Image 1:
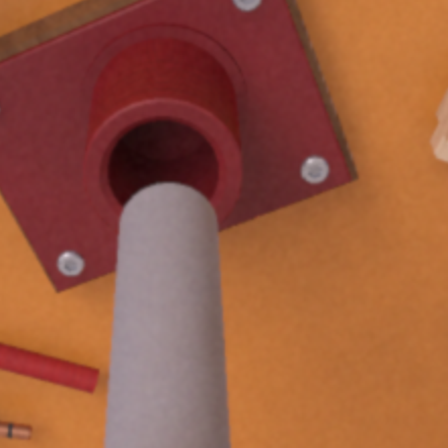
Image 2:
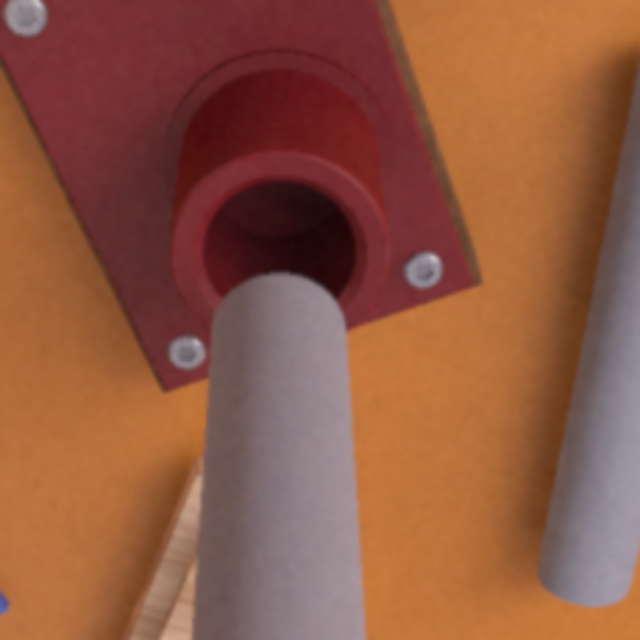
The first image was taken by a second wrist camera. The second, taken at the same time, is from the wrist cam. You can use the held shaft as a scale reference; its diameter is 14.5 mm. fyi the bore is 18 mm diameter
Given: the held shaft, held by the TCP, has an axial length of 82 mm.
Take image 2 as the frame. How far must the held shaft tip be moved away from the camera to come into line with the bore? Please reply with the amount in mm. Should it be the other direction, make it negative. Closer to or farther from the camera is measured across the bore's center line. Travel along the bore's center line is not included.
-1
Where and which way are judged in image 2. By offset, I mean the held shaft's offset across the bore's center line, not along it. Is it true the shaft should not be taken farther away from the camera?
Yes
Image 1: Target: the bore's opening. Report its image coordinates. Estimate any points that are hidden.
x=163, y=176
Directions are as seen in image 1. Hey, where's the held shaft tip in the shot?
x=168, y=228
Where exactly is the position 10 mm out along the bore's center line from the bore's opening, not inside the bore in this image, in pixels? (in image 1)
x=162, y=206
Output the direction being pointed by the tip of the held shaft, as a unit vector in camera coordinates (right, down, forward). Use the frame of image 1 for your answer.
[0.00, -0.62, 0.79]
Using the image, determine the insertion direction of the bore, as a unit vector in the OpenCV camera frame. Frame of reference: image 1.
[0.00, -0.62, 0.79]
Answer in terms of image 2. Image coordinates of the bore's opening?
x=279, y=258
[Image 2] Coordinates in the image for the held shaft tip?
x=278, y=335
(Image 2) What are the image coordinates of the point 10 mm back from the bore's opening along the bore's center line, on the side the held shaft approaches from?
x=279, y=299
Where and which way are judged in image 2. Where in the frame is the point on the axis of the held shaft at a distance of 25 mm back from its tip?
x=278, y=461
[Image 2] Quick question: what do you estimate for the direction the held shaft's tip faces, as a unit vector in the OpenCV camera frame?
[0.00, -0.62, 0.79]
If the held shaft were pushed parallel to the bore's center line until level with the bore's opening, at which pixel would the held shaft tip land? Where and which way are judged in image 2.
x=278, y=265
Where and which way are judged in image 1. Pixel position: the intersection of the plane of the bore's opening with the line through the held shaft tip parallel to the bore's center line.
x=169, y=176
